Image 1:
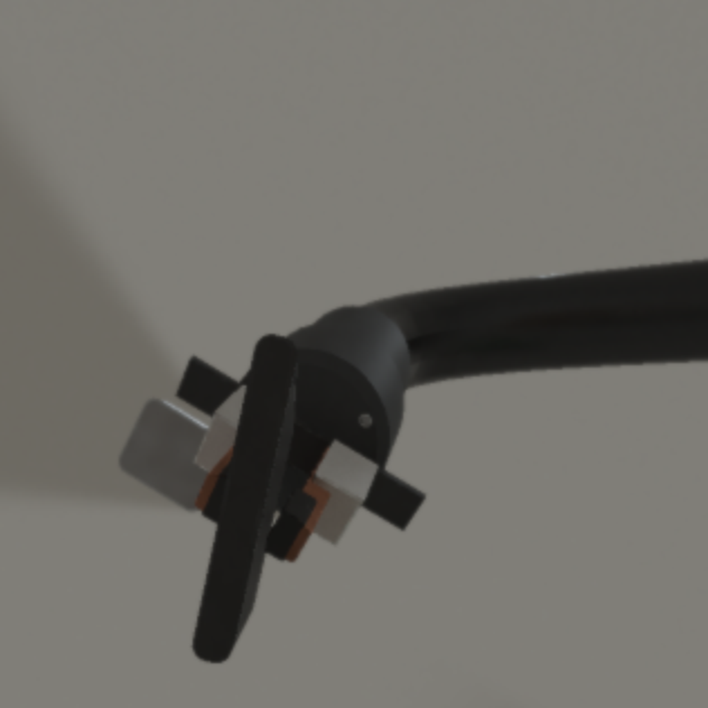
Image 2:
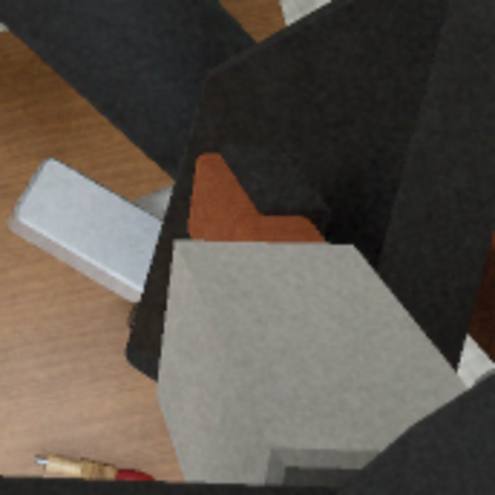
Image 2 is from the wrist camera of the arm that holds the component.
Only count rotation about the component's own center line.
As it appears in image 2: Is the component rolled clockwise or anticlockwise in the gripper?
Clockwise

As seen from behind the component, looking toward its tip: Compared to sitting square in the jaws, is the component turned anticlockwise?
No

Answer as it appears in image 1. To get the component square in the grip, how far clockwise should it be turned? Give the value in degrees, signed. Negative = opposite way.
17

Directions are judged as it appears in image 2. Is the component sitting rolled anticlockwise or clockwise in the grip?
Clockwise
